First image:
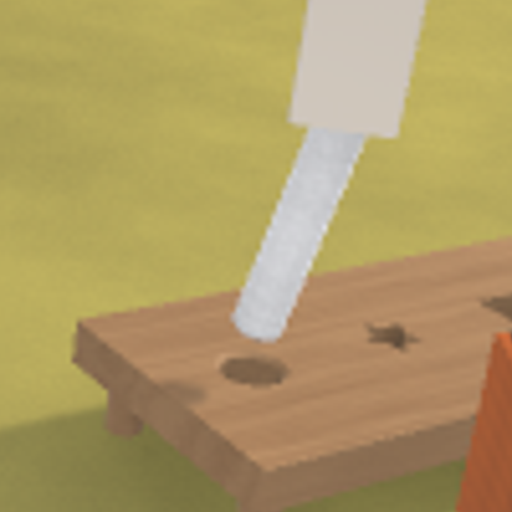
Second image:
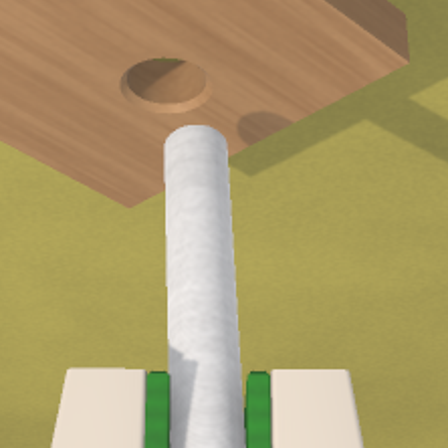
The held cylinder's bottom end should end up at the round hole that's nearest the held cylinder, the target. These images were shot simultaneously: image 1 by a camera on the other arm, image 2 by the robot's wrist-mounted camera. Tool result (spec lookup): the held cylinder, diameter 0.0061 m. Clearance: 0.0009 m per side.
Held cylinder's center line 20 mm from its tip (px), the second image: [202, 302]

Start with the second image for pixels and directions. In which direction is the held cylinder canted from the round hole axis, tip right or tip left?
Left
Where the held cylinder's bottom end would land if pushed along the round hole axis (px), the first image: [246, 378]

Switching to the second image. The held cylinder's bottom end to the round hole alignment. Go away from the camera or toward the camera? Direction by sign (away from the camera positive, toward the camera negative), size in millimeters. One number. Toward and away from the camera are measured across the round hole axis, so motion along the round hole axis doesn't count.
-0.2

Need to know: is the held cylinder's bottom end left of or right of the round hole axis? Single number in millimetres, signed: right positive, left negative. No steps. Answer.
3.0

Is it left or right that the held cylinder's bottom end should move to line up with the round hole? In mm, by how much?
3.0 mm left
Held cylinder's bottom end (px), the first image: [255, 329]
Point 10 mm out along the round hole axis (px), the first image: [264, 294]
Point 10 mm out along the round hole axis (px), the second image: [164, 170]
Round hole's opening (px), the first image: [251, 367]
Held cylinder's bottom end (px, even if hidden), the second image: [195, 142]

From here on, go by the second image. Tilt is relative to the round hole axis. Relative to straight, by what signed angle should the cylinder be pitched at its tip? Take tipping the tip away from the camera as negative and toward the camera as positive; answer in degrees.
+11.4°

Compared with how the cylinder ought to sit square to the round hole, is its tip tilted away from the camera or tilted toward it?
Away from the camera
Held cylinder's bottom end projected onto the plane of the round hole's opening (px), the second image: [196, 88]
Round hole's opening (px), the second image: [166, 86]
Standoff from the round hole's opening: 6.6 mm
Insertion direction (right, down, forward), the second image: [-0.02, -0.83, 0.56]
